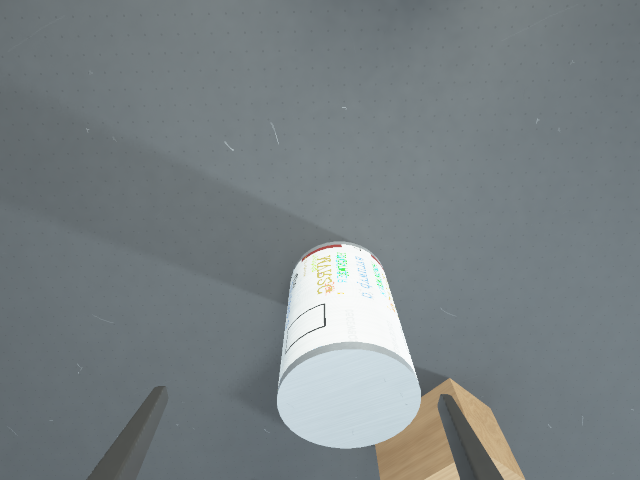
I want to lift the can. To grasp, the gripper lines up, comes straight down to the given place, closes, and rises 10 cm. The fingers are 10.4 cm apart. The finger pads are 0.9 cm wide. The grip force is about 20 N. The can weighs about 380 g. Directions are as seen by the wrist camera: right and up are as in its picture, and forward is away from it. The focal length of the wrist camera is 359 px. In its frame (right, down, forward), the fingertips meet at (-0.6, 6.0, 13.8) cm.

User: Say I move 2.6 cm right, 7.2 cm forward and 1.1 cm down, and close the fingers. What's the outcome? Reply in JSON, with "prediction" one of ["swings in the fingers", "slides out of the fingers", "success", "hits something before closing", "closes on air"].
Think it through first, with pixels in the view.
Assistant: Open fingertips: (264, 358) and (441, 364)
Their height above the table: 8.2 cm
Way in: clear.
The fingers overlap it by 2.8 cm from their tips.
Width at the pads: 7.3 cm
Once gripped, the pads press on it head-on.
Weight: about 380 g
Center of mass: (342, 330), 0.0 cm horizontally from the middle of where it's gripped
The pads can hold that.
Answer: {"prediction": "success"}

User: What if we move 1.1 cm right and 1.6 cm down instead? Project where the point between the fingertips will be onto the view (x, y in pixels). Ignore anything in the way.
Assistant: (333, 437)

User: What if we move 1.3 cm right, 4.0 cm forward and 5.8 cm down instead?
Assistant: (334, 477)

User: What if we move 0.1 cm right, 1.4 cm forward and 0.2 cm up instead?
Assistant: (308, 378)

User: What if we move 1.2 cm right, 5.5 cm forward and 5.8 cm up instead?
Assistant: (331, 244)
